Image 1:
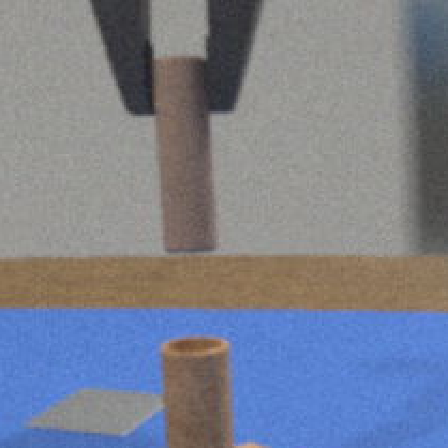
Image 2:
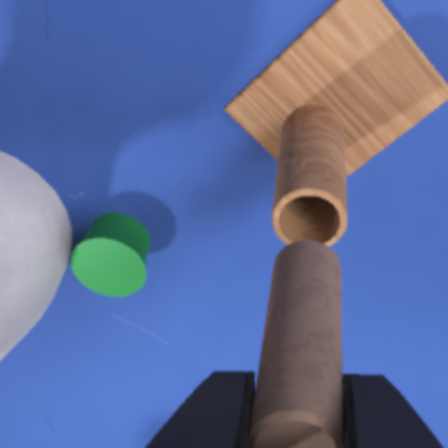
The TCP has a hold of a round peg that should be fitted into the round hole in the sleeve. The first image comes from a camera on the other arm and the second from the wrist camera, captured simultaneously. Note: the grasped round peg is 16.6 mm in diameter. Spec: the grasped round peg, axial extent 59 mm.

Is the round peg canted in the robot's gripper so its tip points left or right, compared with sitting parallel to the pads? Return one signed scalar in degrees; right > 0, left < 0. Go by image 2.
1.8
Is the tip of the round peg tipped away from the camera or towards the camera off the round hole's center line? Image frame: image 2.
away
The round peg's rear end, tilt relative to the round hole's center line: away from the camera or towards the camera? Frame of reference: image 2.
towards
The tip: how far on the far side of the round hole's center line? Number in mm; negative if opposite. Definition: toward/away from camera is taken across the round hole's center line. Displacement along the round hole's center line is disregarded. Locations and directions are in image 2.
-6.3
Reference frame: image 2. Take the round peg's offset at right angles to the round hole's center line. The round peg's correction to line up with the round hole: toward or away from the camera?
Away
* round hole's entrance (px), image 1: [194, 344]
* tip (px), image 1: [191, 251]
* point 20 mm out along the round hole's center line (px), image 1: [190, 281]
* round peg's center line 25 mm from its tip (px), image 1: [185, 170]
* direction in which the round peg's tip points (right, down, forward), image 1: [0.07, 0.98, 0.19]
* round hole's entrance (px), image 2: [309, 221]
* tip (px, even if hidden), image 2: [307, 267]
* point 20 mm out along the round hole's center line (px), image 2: [307, 266]
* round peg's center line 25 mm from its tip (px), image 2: [303, 329]
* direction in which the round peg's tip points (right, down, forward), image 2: [0.06, -0.61, 0.79]
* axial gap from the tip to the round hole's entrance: 28.0 mm
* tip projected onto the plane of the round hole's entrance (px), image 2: [309, 202]
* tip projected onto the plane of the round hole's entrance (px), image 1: [196, 339]
